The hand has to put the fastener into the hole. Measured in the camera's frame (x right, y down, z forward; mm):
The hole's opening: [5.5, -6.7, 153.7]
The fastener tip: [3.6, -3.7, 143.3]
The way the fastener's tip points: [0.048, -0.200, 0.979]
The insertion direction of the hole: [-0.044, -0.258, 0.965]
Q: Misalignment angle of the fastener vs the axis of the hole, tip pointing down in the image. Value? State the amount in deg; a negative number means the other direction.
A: 3.4
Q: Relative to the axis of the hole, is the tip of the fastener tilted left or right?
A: right
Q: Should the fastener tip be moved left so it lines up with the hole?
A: no
